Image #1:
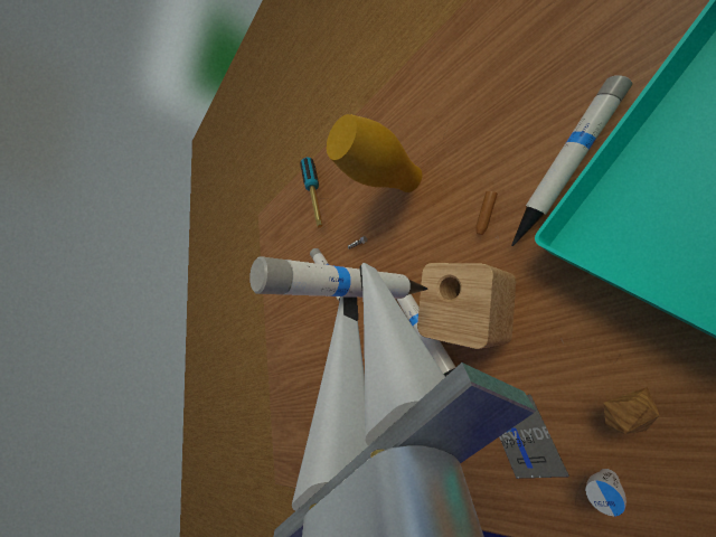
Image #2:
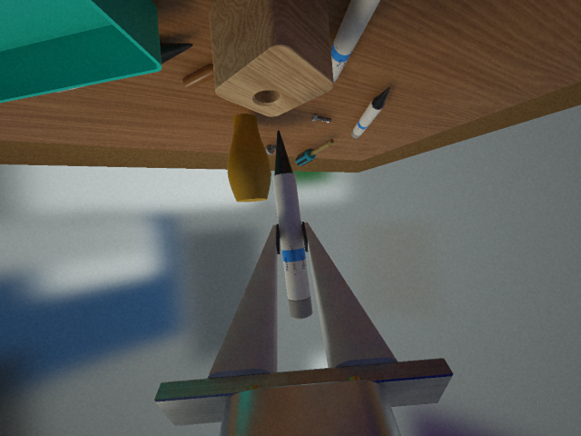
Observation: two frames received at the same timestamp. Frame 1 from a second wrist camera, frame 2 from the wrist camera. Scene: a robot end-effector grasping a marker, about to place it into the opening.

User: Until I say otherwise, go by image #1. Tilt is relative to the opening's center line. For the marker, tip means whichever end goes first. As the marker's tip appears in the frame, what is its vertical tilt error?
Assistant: Tip tilted up
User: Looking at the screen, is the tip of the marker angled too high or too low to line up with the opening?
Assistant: Too high
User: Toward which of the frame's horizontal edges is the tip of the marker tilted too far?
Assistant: Toward the top edge
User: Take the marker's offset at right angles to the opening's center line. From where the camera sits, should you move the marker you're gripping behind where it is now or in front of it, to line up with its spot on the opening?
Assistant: In front
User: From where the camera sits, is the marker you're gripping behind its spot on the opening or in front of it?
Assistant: Behind
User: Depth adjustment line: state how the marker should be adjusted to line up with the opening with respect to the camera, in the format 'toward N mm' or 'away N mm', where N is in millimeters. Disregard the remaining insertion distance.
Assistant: toward 6 mm
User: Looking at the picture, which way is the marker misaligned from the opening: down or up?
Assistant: Down
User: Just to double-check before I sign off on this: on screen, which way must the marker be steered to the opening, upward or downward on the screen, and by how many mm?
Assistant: Upward, 3 mm
